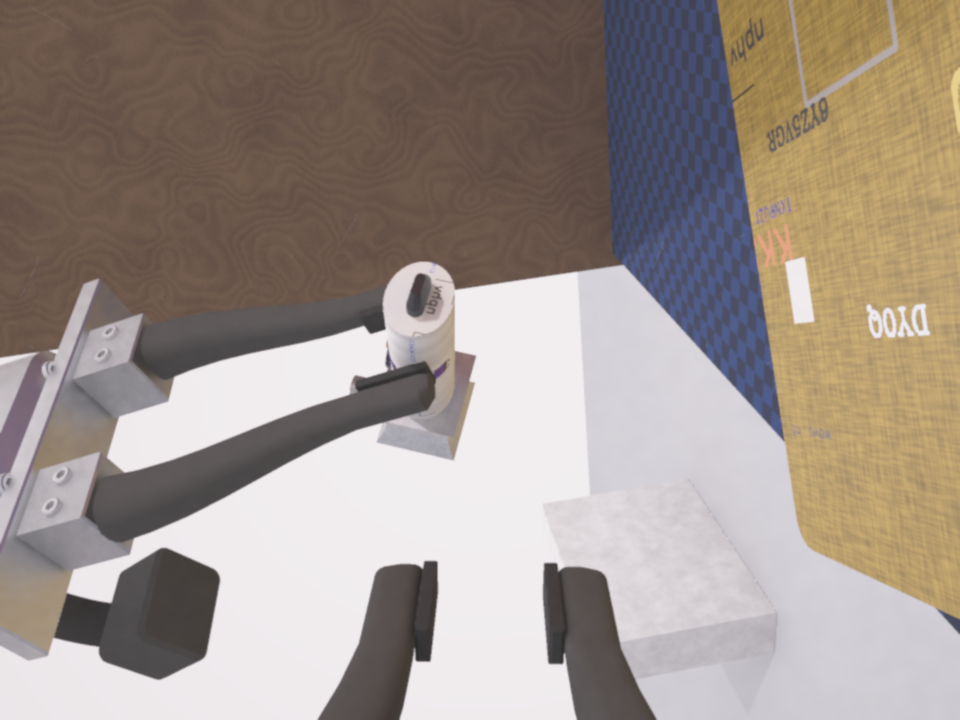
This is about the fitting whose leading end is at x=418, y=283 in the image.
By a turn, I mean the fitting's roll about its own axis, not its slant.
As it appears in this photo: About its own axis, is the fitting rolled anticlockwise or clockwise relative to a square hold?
clockwise
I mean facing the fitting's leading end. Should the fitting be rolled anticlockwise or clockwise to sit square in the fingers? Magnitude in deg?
anticlockwise, 17°
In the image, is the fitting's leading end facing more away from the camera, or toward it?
toward
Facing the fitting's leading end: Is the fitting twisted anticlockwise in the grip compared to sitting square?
no
